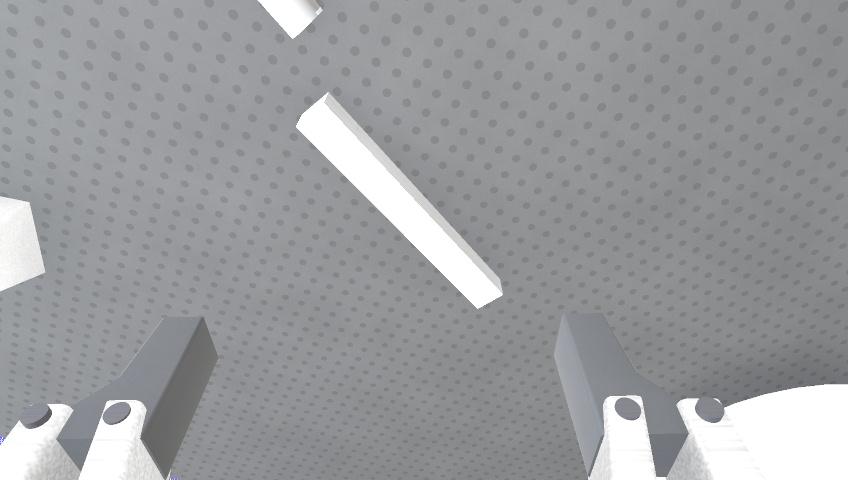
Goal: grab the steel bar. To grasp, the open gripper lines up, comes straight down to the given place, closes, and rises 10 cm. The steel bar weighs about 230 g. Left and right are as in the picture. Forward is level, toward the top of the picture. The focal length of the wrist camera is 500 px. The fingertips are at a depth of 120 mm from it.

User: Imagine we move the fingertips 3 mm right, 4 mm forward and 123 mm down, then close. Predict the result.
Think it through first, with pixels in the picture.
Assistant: Open fingertips: (313, 121) and (504, 119)
Their height above the table: 6 mm
Way in: a finger hits the steel bar at (312, 142).
Answer: A finger hits the steel bar on the way in.
